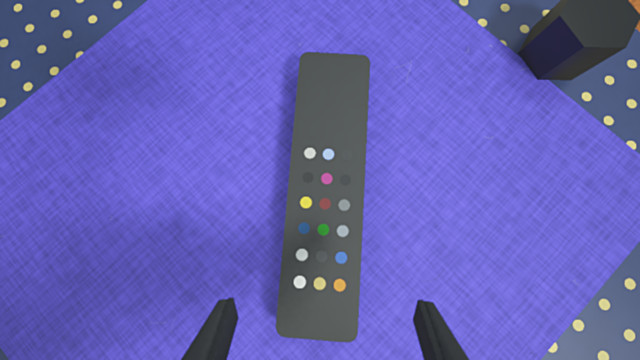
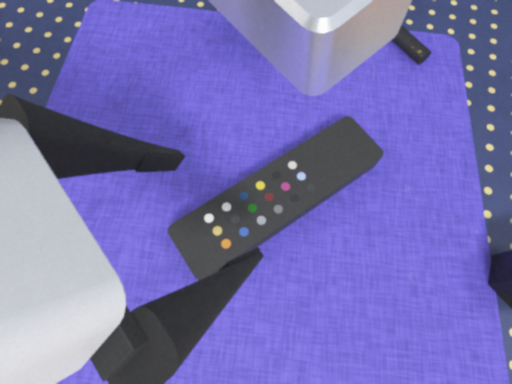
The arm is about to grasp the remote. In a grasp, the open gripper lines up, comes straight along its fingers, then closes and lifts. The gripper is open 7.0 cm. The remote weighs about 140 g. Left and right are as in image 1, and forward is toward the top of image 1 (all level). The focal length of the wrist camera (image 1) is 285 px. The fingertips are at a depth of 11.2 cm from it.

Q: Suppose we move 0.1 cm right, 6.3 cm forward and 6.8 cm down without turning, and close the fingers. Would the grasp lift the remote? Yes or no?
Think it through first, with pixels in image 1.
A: Open fingertips: (273, 179) and (379, 179)
Their height above the table: 1.1 cm
Way in: clear.
The fingers overlap it by 1.6 cm from their tips.
Width at the pads: 4.9 cm
Once gripped, the pads press on it about 5° from head-on.
Weight: about 140 g
Center of mass: (326, 187)
The pads can hold that.
Answer: Yes

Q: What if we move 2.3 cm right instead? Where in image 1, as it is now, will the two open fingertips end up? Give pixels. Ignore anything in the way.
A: (295, 307) and (474, 309)

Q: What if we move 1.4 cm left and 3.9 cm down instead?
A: (233, 286) and (365, 288)
